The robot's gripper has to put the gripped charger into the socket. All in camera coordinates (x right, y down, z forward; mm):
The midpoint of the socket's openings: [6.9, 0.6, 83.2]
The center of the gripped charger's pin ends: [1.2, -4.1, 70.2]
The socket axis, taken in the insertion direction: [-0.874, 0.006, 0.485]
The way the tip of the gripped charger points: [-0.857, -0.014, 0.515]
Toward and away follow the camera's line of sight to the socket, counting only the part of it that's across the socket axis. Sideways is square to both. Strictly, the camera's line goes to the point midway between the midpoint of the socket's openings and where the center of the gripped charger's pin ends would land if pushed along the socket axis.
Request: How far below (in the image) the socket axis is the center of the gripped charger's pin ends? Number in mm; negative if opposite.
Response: -5.0
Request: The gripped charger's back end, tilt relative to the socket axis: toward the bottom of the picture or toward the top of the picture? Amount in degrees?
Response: Down, 1°
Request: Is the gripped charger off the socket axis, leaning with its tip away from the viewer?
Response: Yes
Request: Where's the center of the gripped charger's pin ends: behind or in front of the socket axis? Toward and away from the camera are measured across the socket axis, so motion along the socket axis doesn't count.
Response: In front
